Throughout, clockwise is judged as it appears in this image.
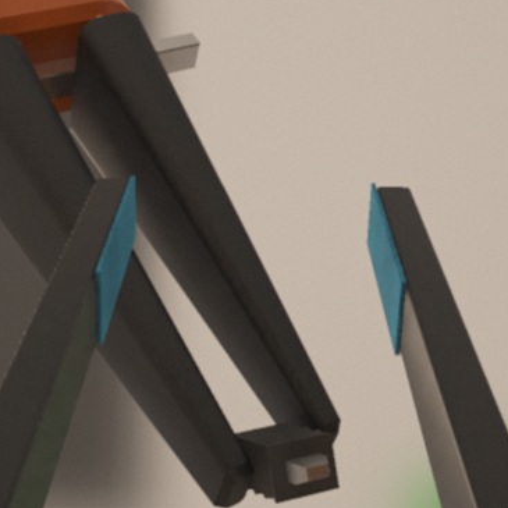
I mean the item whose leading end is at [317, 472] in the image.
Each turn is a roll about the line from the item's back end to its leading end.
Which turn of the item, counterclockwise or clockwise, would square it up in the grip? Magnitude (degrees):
counterclockwise, 10.0°
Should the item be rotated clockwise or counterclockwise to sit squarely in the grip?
counterclockwise
